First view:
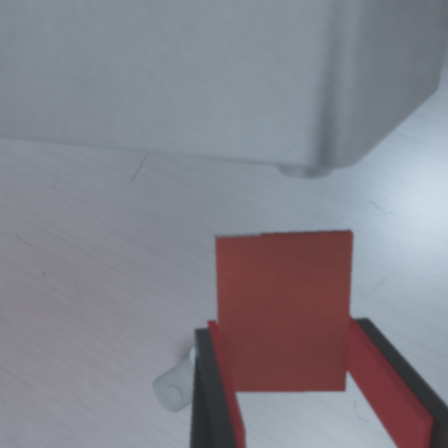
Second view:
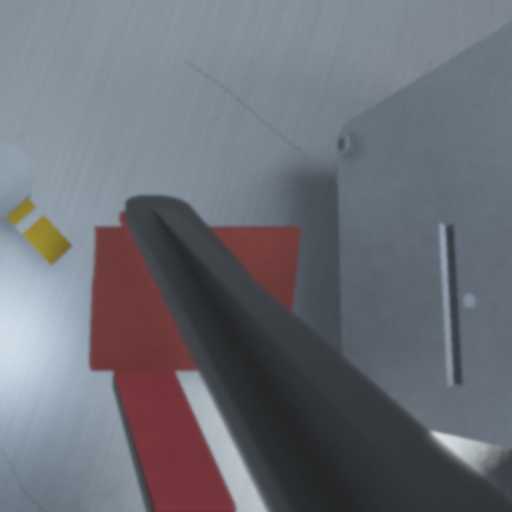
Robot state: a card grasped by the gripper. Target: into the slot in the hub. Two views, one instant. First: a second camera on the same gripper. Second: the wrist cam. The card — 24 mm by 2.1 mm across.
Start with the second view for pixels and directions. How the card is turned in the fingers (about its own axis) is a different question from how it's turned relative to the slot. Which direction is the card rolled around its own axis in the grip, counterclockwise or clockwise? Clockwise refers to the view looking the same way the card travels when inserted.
Counterclockwise
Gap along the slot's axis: 22 mm
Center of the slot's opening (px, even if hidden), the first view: (277, 107)
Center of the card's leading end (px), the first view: (282, 233)
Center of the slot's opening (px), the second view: (450, 302)
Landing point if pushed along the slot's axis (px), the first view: (292, 104)
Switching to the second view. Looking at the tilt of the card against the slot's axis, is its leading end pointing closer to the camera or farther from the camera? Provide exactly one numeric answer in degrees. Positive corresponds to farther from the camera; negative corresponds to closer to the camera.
+1
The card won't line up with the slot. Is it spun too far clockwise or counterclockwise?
It's spun 24° too far clockwise.
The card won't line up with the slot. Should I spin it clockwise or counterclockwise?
Spin it 24° counterclockwise.
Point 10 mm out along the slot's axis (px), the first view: (273, 170)
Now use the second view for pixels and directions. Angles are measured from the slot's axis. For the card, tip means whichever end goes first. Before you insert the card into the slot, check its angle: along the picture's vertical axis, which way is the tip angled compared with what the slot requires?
Up
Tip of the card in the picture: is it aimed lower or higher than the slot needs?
higher
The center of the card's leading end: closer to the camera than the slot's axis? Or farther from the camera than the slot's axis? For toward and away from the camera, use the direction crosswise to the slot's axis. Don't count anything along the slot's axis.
Farther
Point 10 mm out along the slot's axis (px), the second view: (384, 297)
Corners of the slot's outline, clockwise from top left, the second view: (441, 225), (451, 222), (460, 384), (449, 383)
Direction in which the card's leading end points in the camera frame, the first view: [-0.07, -0.94, -0.33]
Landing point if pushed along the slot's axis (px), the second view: (431, 309)
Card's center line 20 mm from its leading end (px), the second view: (166, 299)
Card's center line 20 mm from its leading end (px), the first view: (281, 334)
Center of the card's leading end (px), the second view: (291, 299)
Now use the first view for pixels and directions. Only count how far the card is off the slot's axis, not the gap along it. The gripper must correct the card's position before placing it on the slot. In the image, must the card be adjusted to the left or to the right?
To the left
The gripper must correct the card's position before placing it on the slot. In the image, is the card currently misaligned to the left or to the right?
To the right
